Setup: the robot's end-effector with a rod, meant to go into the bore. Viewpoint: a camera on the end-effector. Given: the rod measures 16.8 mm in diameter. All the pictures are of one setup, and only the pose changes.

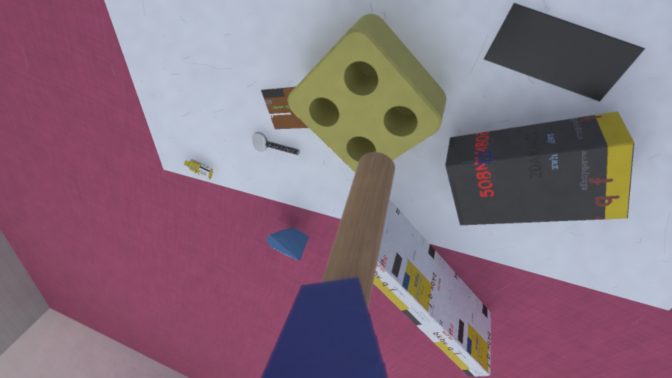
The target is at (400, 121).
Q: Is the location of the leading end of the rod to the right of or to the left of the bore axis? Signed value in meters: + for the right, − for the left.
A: -0.0027
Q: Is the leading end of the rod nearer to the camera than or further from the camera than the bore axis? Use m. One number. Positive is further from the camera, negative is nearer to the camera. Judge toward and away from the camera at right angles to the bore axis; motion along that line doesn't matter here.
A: -0.0044
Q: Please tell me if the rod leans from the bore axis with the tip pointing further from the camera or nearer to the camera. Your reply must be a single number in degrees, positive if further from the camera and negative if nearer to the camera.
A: -2

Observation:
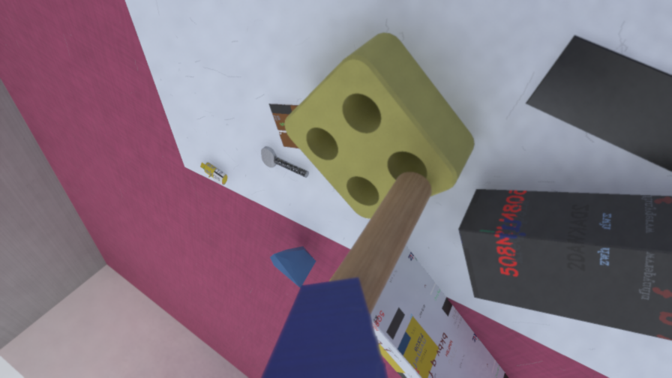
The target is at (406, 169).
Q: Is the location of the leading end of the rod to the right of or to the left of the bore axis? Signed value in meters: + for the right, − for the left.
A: 0.0070
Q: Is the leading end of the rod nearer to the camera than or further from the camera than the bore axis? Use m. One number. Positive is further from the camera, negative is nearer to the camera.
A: 0.0035
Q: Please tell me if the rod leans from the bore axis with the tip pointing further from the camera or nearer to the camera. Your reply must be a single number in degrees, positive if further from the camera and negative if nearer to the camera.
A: 4

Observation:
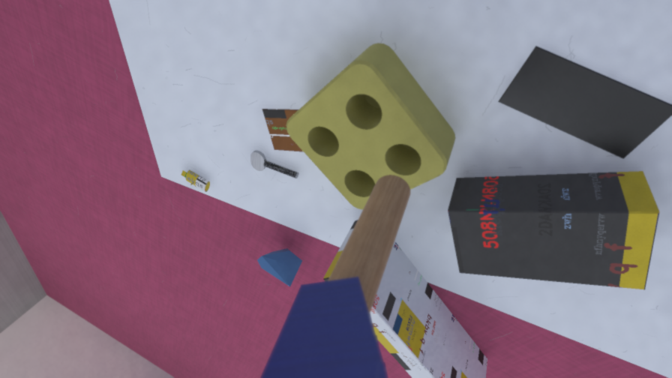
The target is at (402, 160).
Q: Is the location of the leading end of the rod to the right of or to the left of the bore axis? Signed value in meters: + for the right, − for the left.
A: 0.0019
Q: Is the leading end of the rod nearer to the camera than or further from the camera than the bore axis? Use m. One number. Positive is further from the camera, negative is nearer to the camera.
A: -0.0007
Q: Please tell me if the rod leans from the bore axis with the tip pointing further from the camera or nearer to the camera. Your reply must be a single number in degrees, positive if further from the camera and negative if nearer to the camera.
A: 4

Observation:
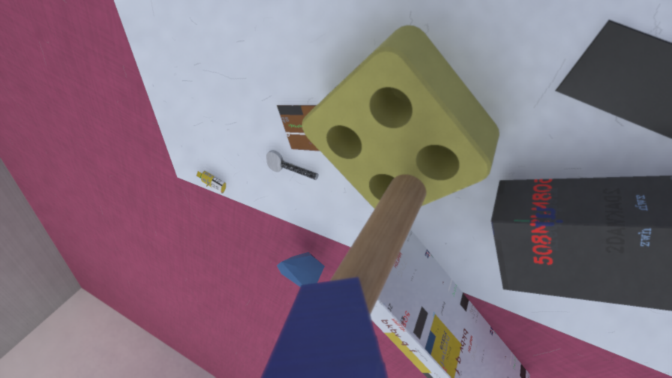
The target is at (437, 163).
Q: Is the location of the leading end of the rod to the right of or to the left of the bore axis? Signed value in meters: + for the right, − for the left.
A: -0.0067
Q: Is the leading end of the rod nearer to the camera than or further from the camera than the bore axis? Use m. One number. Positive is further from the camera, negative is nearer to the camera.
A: 0.0129
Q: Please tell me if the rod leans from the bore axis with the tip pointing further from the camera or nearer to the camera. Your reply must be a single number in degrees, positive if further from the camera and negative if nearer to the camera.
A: 4

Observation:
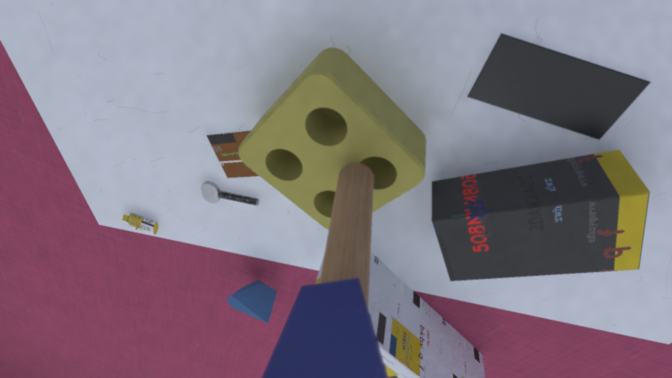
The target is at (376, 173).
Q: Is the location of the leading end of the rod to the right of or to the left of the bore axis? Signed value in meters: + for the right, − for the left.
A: -0.0090
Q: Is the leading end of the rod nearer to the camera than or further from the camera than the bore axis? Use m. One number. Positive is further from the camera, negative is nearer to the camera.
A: 0.0027
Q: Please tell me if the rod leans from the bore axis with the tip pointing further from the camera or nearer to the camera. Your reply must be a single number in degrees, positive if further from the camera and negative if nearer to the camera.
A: 2

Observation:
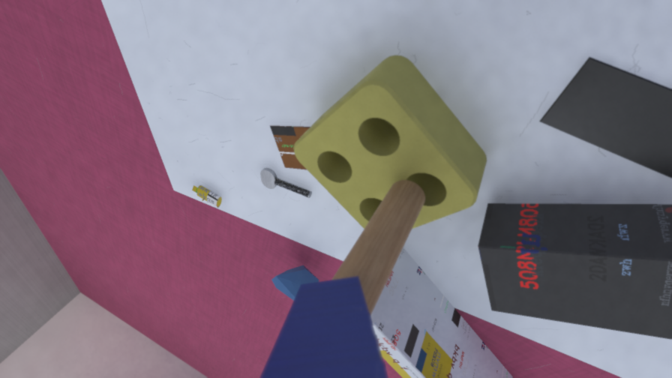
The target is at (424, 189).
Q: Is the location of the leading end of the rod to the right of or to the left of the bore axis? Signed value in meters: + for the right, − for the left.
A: -0.0062
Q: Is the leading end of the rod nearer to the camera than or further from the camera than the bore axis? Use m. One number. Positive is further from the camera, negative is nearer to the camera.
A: 0.0053
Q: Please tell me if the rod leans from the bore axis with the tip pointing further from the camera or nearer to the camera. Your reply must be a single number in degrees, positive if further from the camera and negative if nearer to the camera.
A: 6

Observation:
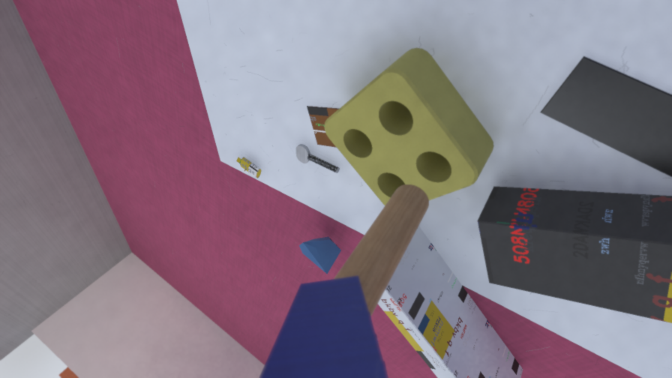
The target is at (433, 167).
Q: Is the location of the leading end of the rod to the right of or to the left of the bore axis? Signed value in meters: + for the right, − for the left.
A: 0.0002
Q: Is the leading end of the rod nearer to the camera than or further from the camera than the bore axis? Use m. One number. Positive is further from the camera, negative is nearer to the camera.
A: -0.0025
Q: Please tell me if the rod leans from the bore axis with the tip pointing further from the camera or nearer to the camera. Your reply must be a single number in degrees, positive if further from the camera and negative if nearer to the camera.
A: 10

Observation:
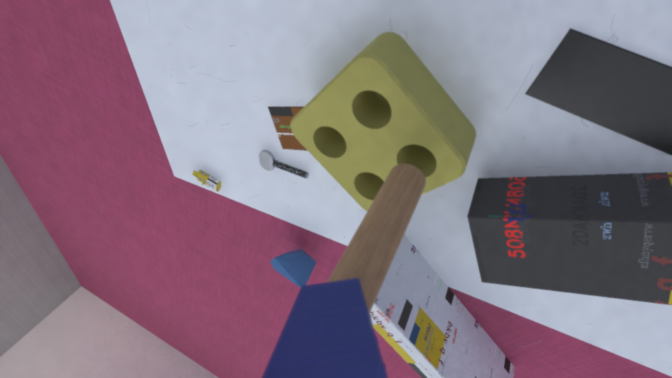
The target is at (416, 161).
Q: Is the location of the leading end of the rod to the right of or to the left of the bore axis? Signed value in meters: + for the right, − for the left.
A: 0.0000
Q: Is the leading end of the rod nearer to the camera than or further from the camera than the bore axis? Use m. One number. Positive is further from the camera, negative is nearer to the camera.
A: 0.0000
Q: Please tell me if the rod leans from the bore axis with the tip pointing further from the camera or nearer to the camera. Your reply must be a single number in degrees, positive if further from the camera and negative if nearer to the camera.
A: 0
